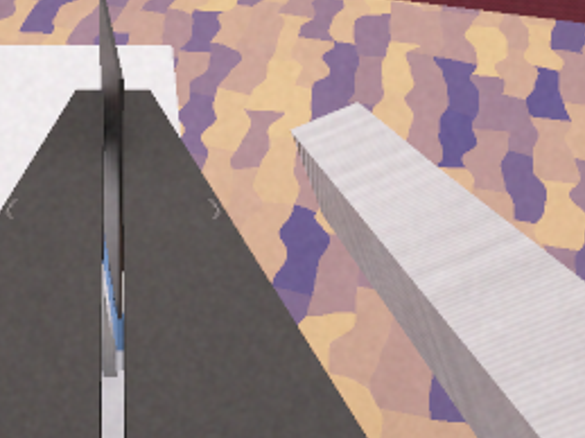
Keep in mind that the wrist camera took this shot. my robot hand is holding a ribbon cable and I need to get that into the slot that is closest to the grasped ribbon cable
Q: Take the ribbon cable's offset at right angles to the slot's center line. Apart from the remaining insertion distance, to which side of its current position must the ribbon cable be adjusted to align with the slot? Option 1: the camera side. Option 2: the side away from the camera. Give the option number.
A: 2

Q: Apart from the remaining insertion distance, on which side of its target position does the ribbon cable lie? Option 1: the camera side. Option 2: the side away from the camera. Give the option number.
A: 1

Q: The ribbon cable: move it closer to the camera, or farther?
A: Farther

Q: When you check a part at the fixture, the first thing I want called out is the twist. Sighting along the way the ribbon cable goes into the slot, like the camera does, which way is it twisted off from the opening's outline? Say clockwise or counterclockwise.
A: counterclockwise

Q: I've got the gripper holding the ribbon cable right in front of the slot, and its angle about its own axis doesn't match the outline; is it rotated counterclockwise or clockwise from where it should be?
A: It's rotated 6° counterclockwise from where it should be.

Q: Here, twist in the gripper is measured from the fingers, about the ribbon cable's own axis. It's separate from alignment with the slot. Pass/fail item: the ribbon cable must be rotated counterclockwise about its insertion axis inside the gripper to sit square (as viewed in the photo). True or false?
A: False
